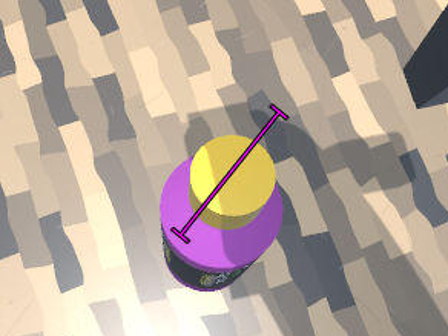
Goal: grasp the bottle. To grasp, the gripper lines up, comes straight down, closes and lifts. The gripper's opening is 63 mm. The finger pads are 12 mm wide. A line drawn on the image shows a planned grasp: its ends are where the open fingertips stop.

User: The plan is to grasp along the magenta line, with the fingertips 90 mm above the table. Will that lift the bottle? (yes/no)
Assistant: yes
